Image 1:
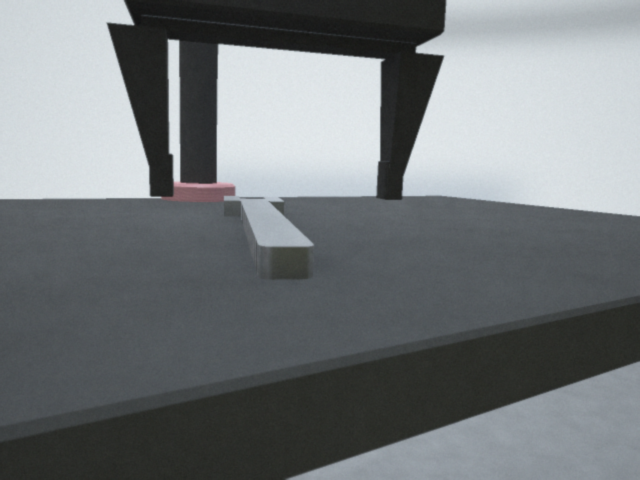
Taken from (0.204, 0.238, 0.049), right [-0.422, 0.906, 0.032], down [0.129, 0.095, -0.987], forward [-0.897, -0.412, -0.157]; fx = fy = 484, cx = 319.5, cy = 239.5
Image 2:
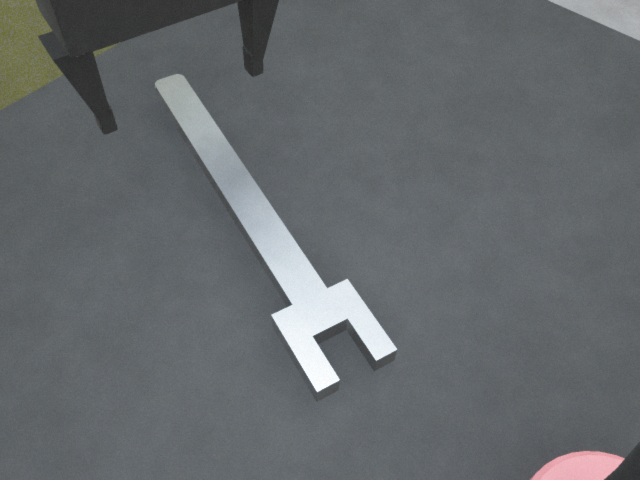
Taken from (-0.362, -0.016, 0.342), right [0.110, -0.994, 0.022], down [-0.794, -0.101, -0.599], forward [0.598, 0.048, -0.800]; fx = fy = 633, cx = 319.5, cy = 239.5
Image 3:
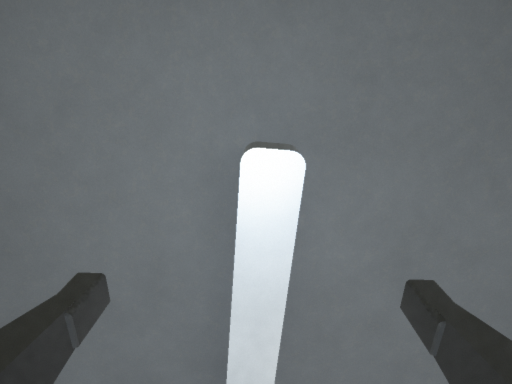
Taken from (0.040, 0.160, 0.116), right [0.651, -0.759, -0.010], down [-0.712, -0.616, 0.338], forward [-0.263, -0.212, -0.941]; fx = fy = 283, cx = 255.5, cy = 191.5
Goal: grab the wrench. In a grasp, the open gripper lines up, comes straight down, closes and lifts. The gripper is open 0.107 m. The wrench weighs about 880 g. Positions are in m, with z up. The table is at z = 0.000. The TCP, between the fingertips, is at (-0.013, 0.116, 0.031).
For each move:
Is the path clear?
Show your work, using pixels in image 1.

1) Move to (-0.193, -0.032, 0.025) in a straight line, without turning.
Path of the gripper's tip: (282, 197) to (239, 185)
Height above the table: 0.031 m to 0.025 m
Nothing is in the way.
Answer: Yes
